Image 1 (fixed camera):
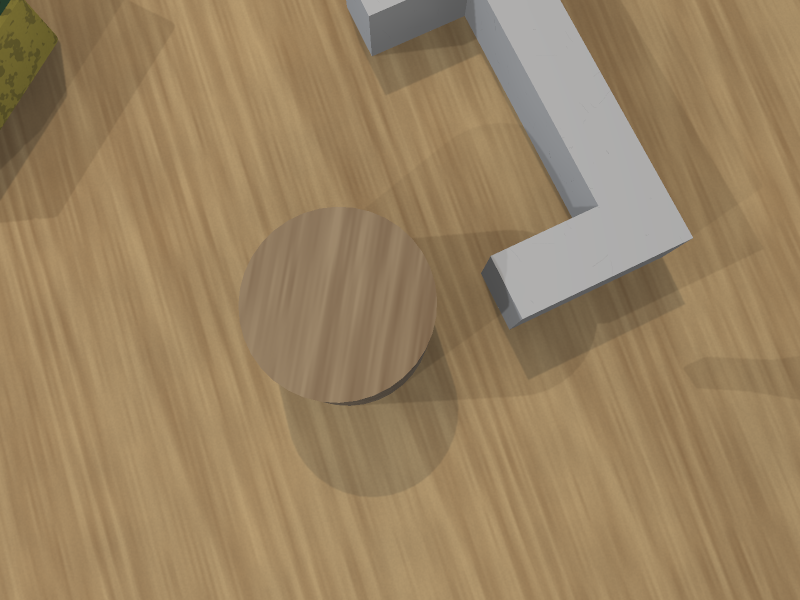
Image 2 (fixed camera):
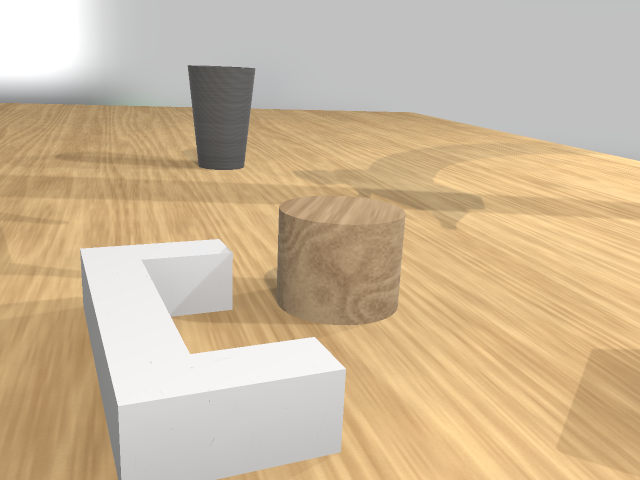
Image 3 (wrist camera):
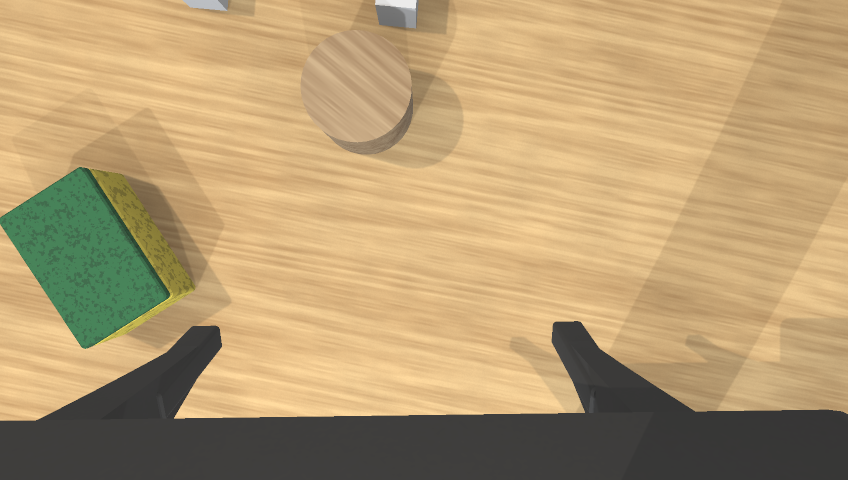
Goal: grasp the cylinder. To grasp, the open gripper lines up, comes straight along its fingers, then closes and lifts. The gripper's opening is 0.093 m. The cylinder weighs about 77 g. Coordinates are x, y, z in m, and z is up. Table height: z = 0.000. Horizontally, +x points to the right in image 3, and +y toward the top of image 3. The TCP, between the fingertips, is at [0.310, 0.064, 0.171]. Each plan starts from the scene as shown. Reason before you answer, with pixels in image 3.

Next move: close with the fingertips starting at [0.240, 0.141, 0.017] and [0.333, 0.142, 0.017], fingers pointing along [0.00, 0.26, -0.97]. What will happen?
Open fingertips: [287, 145] and [444, 144]
Their height above the table: 0.017 m
Way in: clear.
The fingers overlap it by 0.020 m from their tips.
They meet a corner or a slope.
That's too steep for friction to hold.
Answer: It slips out as the fingers close.

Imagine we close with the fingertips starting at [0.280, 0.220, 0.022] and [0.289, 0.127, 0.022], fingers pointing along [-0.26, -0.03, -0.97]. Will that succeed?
Open fingertips: [352, 8] and [369, 168]
Their height above the table: 0.022 m
Way in: clear.
The fingers overlap it by 0.025 m from their tips.
Width at the pads: 0.059 m
Once gripped, the pads press on it head-on.
Weight: about 77 g
Center of mass: [361, 97]
The pads can hold that.
Answer: Yes.

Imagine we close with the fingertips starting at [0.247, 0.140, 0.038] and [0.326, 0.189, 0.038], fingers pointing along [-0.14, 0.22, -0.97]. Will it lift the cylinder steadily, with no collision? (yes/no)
Open fingertips: [290, 142] and [433, 52]
Their height above the table: 0.038 m
Way in: clear.
The fingers overlap it by 0.009 m from their tips.
Width at the pads: 0.058 m
Once gripped, the pads press on it about 5° from head-on.
Weight: about 77 g
Center of mass: [361, 97]
The pads can hold that.
Answer: yes

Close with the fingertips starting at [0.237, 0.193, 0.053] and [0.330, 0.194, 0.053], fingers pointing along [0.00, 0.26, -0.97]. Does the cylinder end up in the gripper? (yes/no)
Open fingertips: [262, 34] and [441, 32]
Their height above the table: 0.053 m
Way in: clear.
Between the pads: nothing. They close 0.006 m short of it.
Answer: no

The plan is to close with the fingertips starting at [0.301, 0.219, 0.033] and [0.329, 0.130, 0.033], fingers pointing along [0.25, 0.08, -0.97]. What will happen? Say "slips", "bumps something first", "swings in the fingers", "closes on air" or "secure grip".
Open fingertips: [387, 2] and [437, 161]
Their height above the table: 0.033 m
Way in: clear.
The fingers overlap it by 0.015 m from their tips.
They meet a corner or a slope.
That's too steep for friction to hold.
Answer: slips

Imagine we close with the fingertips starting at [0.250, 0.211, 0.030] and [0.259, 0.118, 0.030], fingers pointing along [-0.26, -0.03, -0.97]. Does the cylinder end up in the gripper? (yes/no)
Open fingertips: [297, 18] and [315, 182]
Their height above the table: 0.030 m
Way in: clear.
The fingers overlap it by 0.018 m from their tips.
They meet a corner or a slope.
That's too steep for friction to hold.
Answer: no

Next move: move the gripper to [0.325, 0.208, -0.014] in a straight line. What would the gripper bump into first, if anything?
Path of the gripper's tip: [386, 334] to [429, 51]
Height above the table: 0.171 m to -0.014 m
After 0.158 m, a finger hits the cylinder at [322, 107].
Answer: The cylinder
